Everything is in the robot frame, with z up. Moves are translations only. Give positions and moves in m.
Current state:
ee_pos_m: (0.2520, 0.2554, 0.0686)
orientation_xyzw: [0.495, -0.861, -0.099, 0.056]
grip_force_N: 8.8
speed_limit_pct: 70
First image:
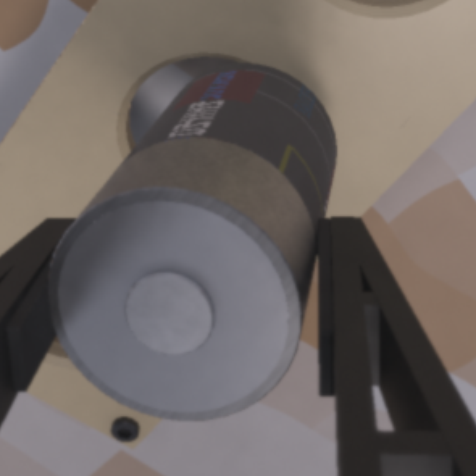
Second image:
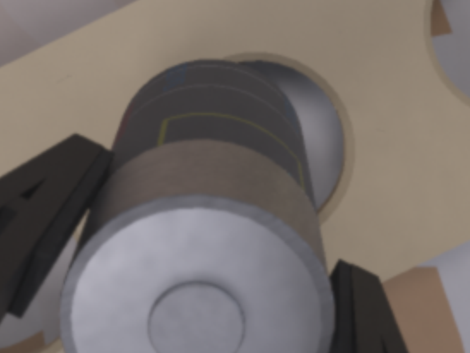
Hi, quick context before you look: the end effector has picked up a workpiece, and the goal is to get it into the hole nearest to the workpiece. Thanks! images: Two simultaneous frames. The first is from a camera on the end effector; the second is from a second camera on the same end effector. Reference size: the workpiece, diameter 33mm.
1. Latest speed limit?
70%

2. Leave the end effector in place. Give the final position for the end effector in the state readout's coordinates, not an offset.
(0.2520, 0.2554, 0.0686)
